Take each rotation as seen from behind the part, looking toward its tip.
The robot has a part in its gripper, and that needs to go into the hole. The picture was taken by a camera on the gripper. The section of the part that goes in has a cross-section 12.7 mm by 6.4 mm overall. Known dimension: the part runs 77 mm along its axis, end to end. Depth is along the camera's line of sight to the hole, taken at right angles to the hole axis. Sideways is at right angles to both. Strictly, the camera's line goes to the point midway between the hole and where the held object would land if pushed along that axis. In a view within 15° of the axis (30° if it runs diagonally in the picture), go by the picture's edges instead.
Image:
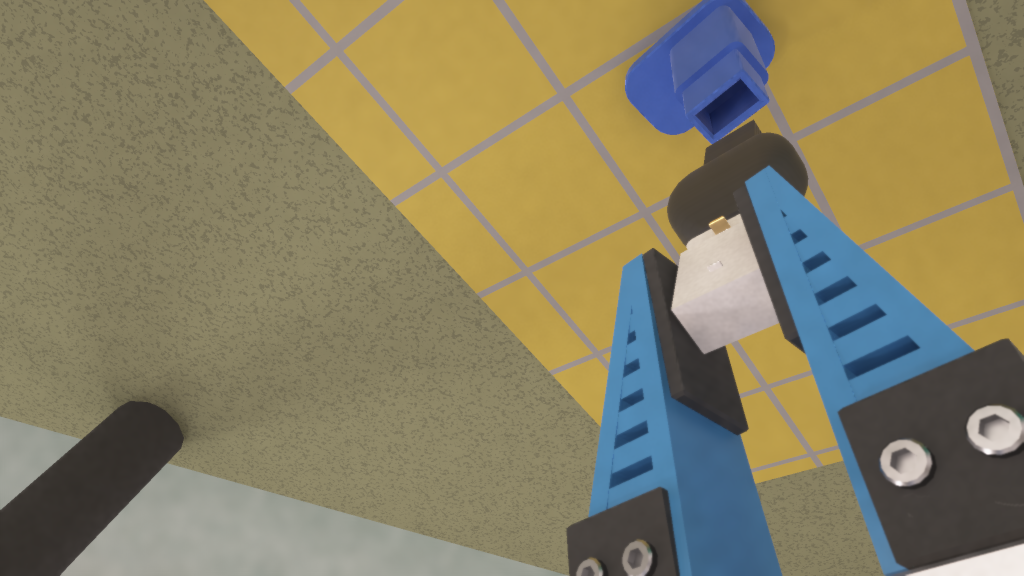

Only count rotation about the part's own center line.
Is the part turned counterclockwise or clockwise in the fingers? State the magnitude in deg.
6.6° clockwise

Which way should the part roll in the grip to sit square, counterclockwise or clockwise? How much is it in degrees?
6.6° counterclockwise

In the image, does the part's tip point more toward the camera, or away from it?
Away
